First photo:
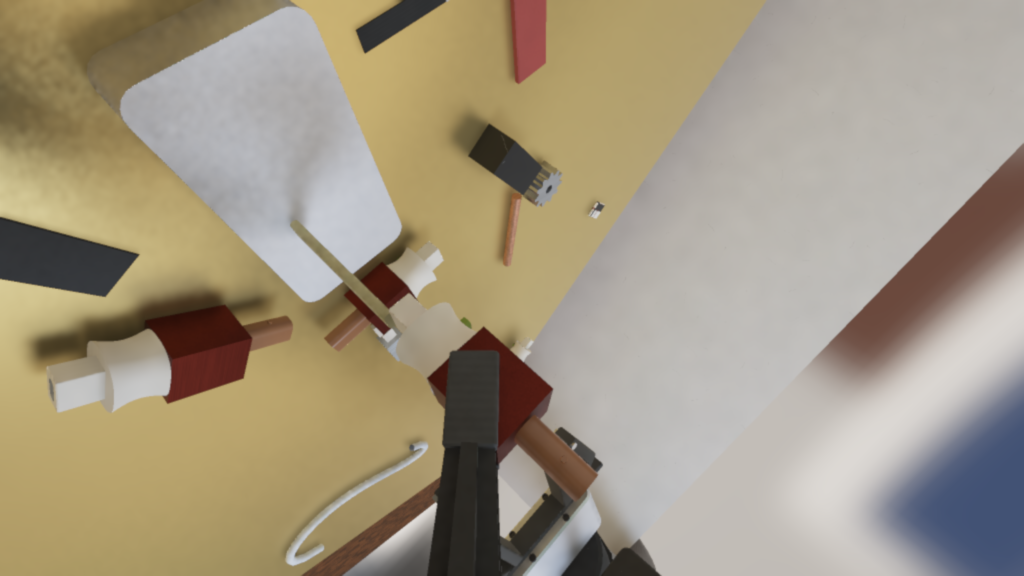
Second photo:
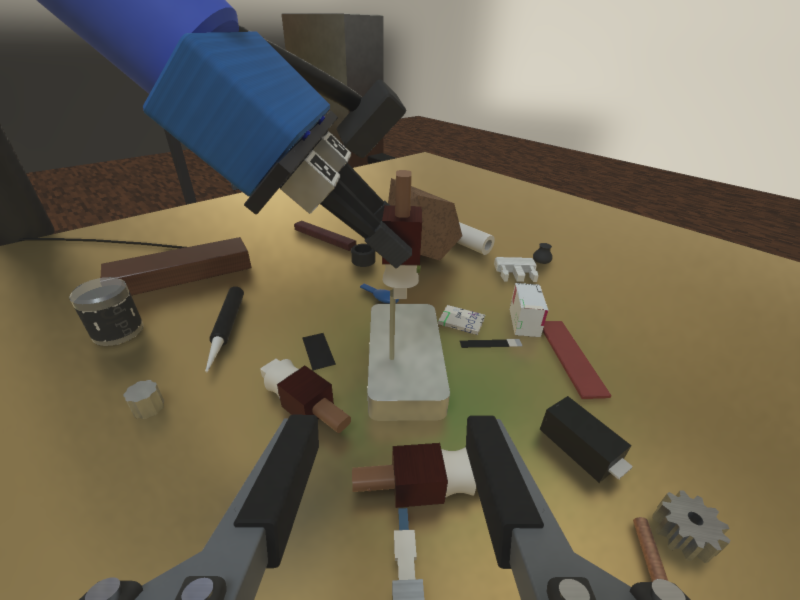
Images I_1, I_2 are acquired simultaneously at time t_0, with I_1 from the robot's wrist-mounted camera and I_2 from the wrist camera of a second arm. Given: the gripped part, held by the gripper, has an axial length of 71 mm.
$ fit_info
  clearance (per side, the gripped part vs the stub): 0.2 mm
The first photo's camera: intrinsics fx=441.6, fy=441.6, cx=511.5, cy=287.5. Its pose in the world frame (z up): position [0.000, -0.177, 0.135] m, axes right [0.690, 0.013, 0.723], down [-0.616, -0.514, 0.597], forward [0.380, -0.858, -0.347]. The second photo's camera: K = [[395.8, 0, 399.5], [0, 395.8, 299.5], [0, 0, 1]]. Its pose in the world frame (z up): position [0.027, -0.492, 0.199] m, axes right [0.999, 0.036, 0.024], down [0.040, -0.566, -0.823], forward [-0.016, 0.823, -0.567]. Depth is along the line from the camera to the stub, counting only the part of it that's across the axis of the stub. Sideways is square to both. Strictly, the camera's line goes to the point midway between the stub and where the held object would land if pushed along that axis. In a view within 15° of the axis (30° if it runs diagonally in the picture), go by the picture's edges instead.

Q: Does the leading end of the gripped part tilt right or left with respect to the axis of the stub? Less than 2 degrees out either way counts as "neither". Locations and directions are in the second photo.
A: neither
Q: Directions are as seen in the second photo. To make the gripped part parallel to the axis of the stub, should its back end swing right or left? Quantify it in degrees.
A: 0 degrees
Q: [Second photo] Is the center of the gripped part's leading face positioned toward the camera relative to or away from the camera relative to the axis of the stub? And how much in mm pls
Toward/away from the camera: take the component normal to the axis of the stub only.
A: Away, 0.1 mm
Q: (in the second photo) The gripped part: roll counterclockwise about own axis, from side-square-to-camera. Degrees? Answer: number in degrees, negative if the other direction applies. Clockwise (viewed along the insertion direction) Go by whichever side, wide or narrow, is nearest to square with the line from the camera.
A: -1
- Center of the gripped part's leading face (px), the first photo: (402, 310)
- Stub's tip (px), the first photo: (391, 320)
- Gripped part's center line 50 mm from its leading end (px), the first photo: (524, 427)
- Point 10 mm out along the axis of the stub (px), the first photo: (412, 342)
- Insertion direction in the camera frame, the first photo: [-0.72, -0.60, 0.35]
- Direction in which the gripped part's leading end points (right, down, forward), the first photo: [-0.72, -0.60, 0.35]
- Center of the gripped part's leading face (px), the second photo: (400, 293)
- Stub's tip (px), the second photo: (392, 293)
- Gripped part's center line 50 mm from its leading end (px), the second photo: (402, 213)
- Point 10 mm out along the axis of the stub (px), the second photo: (393, 279)
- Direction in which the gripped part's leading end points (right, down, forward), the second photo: [-0.02, 0.82, 0.57]
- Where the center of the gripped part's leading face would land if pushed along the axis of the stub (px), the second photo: (400, 293)
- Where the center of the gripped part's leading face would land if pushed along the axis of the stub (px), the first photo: (402, 310)
